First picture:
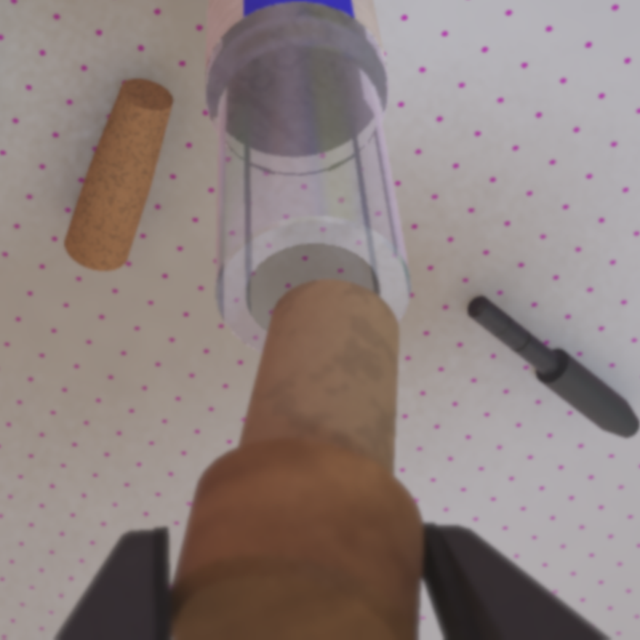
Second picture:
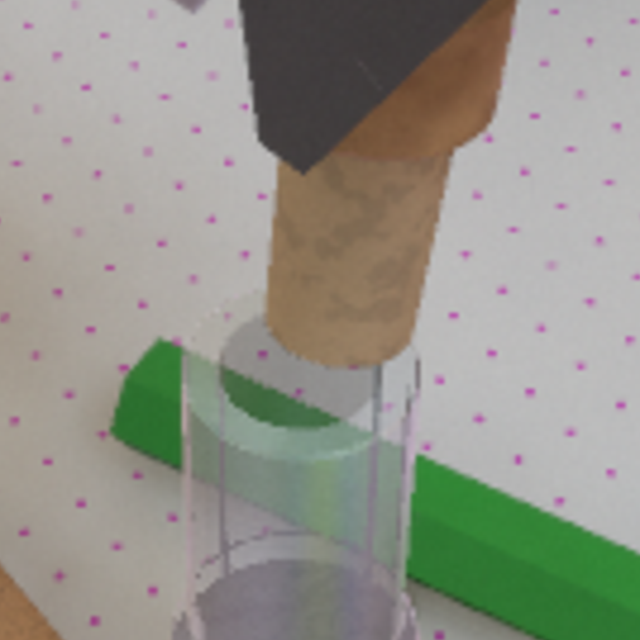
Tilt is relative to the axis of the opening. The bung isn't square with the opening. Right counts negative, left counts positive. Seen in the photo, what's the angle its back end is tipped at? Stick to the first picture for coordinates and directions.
9.4°
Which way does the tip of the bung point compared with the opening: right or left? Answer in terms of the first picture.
Right
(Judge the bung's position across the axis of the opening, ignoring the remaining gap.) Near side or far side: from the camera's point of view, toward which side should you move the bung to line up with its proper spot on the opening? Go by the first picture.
Far side
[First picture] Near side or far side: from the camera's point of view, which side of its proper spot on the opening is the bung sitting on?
Near side
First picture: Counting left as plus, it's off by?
-2 mm
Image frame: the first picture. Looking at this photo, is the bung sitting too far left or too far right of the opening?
It's sitting too far right.
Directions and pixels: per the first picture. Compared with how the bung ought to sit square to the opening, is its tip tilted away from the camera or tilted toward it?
Away from the camera
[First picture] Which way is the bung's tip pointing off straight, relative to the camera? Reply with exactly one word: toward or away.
away
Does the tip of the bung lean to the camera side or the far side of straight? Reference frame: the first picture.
It leans to the far side, by 1.6°.
